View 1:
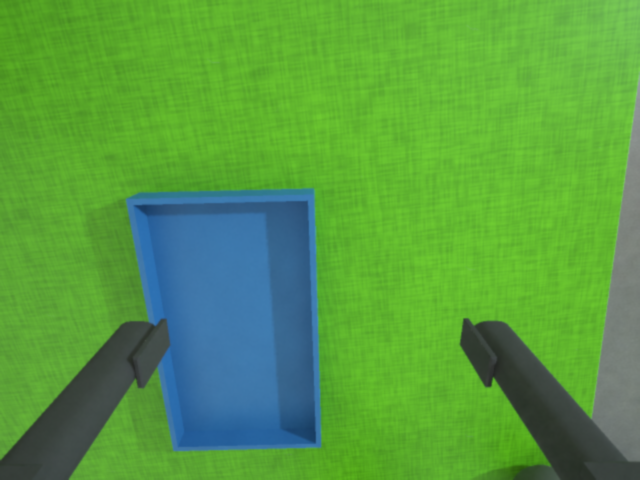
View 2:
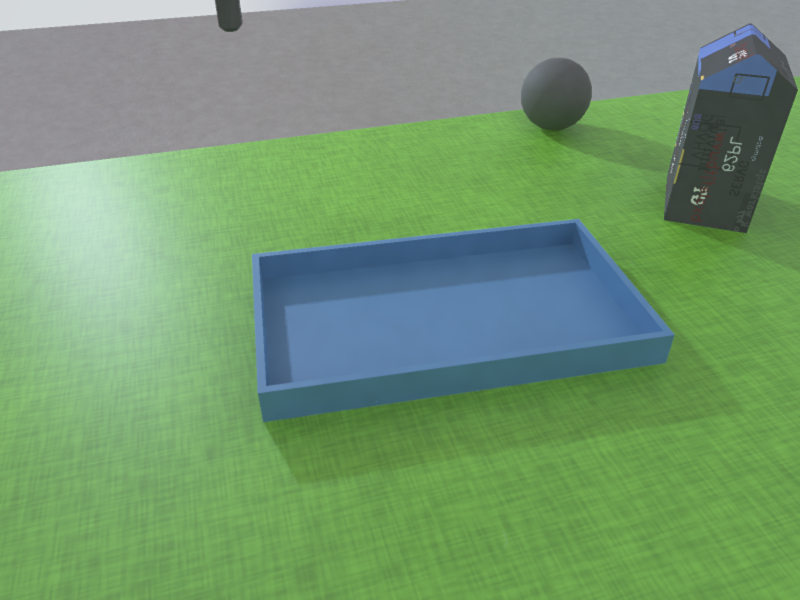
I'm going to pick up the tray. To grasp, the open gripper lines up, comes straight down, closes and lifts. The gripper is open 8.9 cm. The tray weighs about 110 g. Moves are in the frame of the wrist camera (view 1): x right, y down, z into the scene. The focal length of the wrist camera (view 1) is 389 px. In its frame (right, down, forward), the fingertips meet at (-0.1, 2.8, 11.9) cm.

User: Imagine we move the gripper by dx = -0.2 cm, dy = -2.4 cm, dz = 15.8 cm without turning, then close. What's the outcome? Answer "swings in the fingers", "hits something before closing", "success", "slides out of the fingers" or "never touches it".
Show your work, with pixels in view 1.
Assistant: Open fingertips: (252, 245) and (377, 245)
Their height above the table: 0.6 cm
Way in: clear.
The fingers overlap it by 1.3 cm from their tips.
Width at the pads: 0.3 cm
Once gripped, the pads press on it head-on.
Weight: about 110 g
Center of mass: (239, 327), 8.9 cm horizontally from the middle of where it's gripped
The pads can hold that.
Answer: success

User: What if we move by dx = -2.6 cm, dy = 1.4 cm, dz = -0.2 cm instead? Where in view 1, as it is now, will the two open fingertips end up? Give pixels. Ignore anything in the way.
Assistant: (80, 378) and (376, 377)

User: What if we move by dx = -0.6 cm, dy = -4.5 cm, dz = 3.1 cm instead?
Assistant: (185, 194) and (416, 195)
